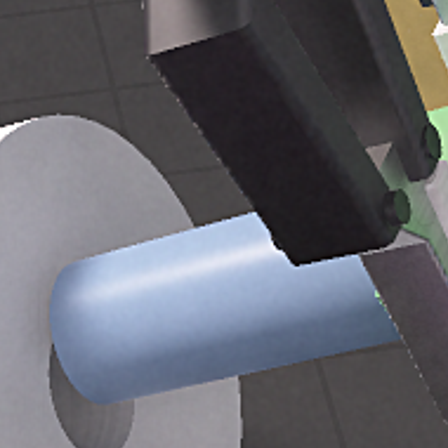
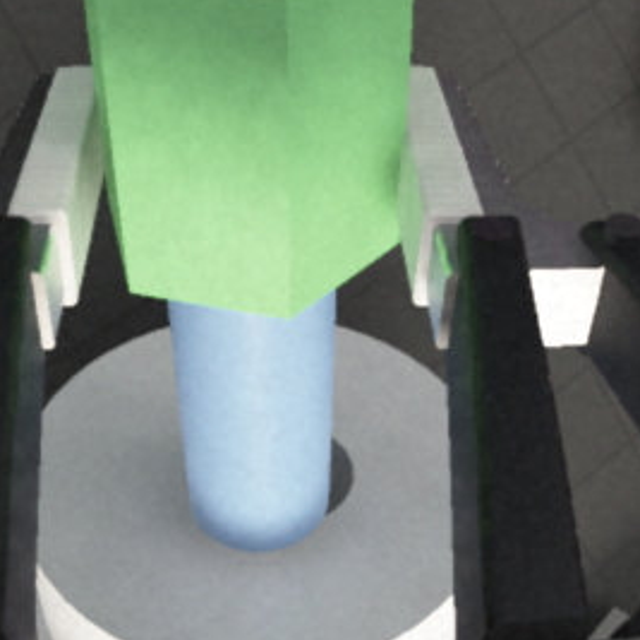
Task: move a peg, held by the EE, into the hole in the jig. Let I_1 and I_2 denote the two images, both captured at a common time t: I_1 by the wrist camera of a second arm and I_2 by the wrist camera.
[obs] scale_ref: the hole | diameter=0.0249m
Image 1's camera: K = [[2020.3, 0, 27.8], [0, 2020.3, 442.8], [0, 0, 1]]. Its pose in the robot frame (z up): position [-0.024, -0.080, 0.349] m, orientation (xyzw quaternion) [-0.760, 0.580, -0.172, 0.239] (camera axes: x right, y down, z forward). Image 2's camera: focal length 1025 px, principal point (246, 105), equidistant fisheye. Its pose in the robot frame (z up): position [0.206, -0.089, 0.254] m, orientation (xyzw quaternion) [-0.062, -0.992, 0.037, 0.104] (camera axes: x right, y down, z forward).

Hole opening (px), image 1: (92, 386)
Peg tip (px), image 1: (93, 332)
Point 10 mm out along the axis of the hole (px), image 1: (142, 377)
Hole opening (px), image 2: (285, 471)
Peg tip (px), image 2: (259, 495)
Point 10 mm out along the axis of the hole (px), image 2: (287, 435)
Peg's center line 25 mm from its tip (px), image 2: (255, 400)
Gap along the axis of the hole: 1.8 mm
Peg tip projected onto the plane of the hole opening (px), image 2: (259, 502)
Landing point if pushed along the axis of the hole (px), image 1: (84, 334)
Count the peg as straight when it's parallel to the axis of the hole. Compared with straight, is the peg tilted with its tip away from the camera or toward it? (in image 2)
It's tilted with its tip away from the camera.
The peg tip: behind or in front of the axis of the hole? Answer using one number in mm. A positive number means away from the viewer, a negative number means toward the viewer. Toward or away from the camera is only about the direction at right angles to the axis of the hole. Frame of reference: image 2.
-7.4
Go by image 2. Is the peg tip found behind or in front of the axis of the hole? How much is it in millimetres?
In front, 7.4 mm
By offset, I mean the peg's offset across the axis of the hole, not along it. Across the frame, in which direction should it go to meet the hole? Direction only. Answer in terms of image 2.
right
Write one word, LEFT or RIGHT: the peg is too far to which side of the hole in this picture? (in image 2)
LEFT
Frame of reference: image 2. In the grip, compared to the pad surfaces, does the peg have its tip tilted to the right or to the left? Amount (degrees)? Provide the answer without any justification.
Right, 2°
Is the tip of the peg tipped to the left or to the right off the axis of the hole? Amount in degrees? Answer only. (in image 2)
Right, 2°
